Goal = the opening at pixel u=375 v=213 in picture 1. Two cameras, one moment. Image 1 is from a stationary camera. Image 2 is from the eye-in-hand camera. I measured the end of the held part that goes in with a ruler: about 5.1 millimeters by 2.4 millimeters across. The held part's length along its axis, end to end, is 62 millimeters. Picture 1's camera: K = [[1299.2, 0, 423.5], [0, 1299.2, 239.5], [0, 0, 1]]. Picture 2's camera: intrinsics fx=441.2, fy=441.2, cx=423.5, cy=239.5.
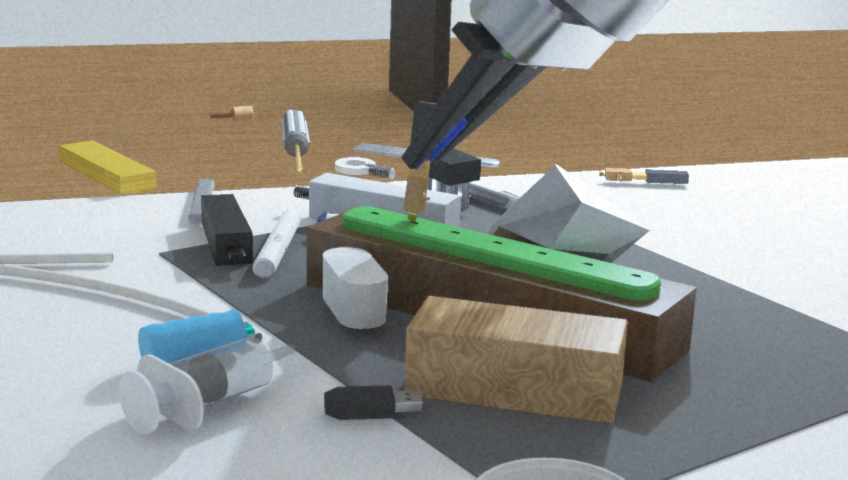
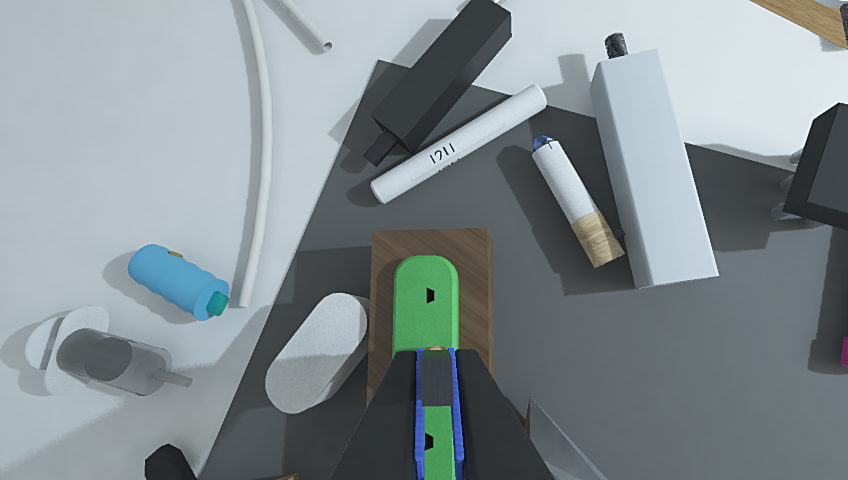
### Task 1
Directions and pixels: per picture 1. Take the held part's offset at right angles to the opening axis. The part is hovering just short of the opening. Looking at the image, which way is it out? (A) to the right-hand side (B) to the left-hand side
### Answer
A
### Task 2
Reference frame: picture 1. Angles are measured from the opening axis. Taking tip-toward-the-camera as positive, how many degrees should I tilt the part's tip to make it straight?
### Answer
-9 degrees
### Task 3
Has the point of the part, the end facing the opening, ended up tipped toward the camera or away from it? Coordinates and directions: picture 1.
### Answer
Toward the camera
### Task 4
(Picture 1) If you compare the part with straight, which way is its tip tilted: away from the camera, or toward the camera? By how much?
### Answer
Toward the camera, 9 degrees
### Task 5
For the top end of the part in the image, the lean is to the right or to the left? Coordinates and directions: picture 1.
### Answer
right
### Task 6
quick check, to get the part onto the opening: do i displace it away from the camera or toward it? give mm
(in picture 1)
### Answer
away from the camera, 10.7 mm
